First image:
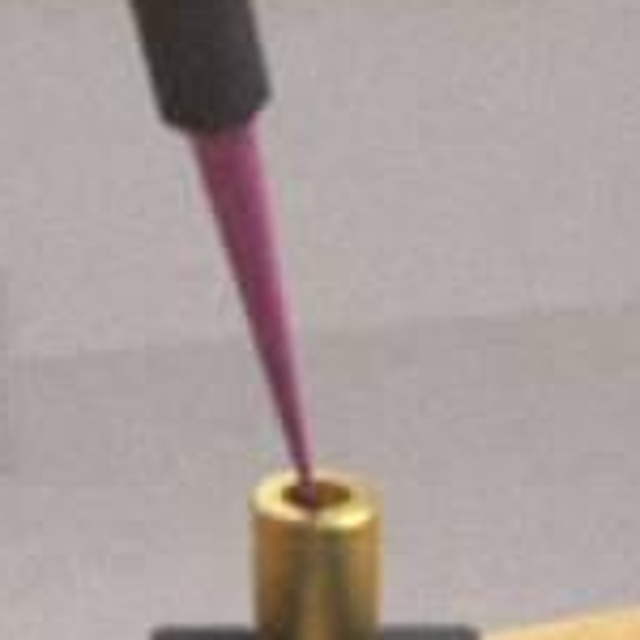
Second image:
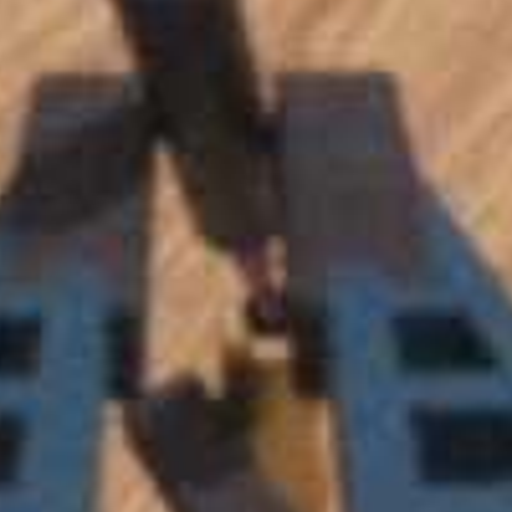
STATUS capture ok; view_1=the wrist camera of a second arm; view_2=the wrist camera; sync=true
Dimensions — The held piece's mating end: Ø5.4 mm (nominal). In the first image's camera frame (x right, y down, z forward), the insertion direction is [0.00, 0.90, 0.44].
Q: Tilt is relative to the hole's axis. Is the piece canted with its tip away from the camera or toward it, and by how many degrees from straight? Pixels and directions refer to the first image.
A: Tip away from the camera, 9°

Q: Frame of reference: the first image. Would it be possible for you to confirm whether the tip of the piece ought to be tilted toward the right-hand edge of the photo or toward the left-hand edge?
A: It ought to be tilted toward the left-hand edge.

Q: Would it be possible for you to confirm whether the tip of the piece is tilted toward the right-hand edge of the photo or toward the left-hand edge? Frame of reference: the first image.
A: It is tilted toward the right-hand edge.
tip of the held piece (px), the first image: [309, 495]
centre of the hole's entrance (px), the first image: [315, 495]
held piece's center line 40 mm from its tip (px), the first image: [203, 53]
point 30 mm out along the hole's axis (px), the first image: [315, 152]
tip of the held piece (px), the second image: [270, 318]
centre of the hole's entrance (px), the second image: [271, 312]
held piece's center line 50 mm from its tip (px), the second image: [222, 154]
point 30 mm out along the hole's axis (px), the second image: [276, 152]
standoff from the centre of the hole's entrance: 0.3 mm
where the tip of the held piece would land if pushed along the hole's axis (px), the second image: [270, 319]
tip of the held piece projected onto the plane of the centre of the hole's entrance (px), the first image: [309, 498]
